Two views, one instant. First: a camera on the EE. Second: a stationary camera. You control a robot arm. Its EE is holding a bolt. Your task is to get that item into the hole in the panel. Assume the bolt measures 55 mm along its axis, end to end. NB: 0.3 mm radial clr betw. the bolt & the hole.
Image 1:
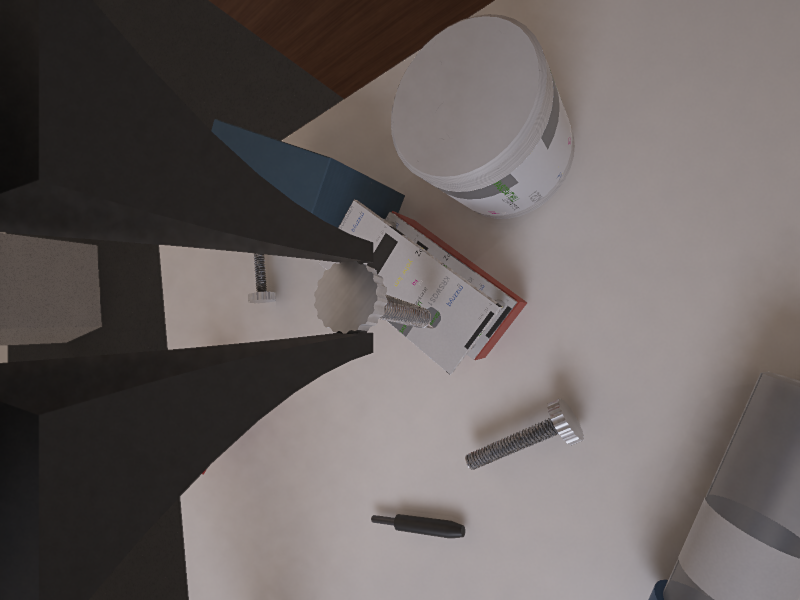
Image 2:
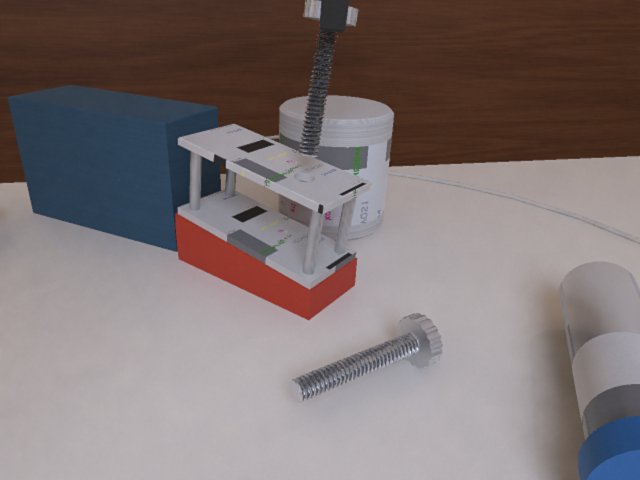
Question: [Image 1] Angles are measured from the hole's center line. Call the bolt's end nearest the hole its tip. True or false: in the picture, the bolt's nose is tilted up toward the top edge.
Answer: False
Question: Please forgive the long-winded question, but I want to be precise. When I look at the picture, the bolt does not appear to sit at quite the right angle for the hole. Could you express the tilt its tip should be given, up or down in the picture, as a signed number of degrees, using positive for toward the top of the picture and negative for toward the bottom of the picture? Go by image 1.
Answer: +10°
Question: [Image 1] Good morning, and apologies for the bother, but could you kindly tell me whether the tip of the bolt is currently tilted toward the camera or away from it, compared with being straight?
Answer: Away
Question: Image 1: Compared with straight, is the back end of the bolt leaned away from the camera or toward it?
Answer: Toward the camera
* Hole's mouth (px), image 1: (430, 317)
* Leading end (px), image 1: (422, 317)
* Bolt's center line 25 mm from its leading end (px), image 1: (394, 310)
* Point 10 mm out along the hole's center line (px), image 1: (421, 319)
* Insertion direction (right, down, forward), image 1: [0.44, -0.04, 0.90]
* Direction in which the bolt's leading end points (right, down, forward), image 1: [0.42, 0.15, 0.90]
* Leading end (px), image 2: (308, 155)
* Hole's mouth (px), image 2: (304, 177)
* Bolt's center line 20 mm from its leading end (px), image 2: (316, 103)
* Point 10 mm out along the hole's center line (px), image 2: (307, 154)
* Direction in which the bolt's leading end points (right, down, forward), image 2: [-0.16, 0.93, 0.33]
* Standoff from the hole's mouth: 9.5 mm
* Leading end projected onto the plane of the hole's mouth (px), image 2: (304, 176)
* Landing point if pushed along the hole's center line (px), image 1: (431, 316)
